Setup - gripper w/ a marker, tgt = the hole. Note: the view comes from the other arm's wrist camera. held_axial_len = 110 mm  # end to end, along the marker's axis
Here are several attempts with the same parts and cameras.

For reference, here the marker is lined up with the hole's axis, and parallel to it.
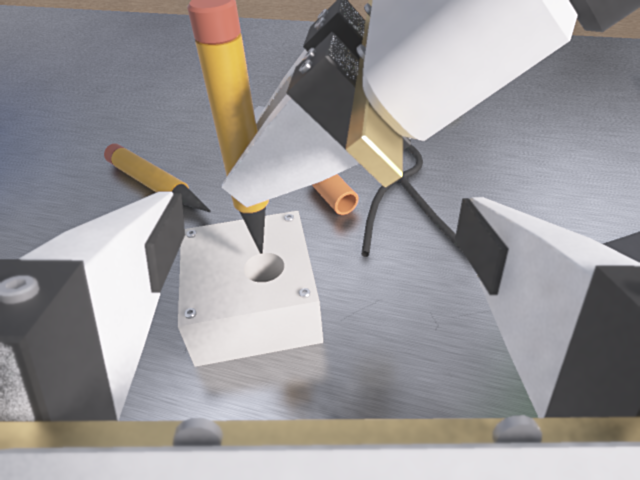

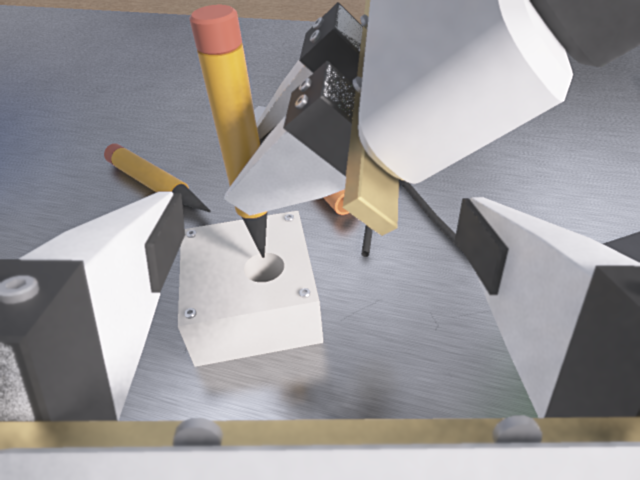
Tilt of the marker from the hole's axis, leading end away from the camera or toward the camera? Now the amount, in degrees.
0°
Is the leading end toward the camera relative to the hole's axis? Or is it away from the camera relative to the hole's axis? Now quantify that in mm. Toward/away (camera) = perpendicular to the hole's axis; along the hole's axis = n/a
Away, 0.6 mm
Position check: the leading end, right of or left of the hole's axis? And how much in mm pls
Right, 0.5 mm
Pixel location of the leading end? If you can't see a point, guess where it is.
(263, 257)
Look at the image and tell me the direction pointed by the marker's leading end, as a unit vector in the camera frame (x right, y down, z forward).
[0.07, 0.72, 0.69]
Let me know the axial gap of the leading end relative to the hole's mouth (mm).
6.2 mm

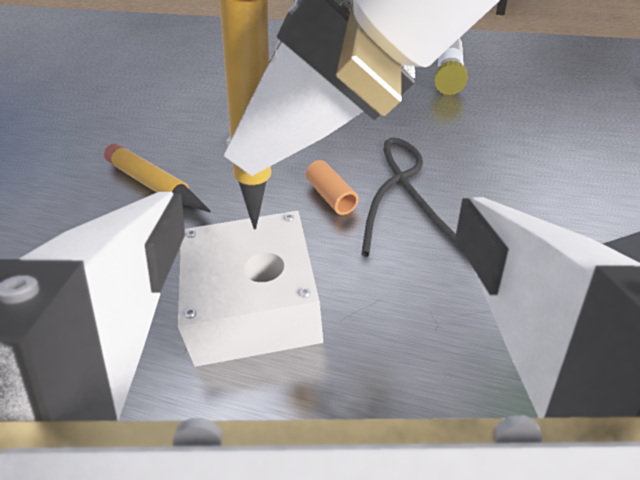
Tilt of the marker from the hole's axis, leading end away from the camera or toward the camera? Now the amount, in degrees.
Away, 2°
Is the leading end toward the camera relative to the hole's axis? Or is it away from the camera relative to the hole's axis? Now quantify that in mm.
Away, 2.9 mm
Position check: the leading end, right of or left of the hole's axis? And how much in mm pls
Left, 0.7 mm
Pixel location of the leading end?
(254, 228)
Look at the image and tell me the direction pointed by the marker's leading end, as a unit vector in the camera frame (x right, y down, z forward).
[-0.06, 0.72, 0.70]
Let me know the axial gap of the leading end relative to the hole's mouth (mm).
22.4 mm

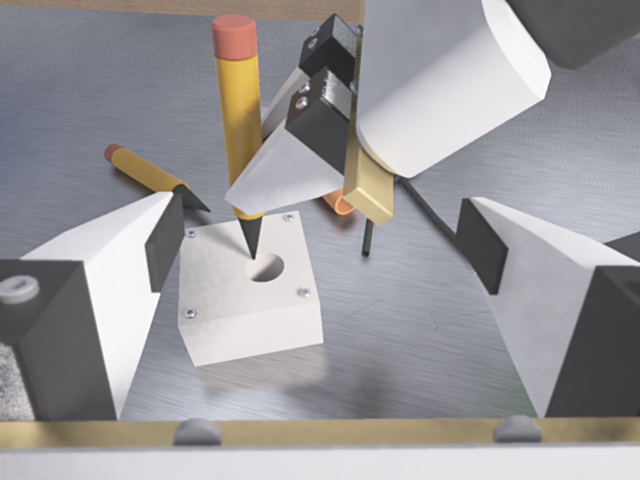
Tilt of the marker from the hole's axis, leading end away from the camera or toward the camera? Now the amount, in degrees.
Toward, 1°
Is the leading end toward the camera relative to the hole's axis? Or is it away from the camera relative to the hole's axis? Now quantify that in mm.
Away, 6.2 mm
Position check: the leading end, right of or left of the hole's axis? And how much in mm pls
Left, 4.0 mm
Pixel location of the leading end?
(253, 259)
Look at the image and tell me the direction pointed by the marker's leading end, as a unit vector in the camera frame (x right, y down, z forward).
[-0.02, 0.75, 0.66]
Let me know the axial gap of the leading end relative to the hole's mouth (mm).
0.5 mm
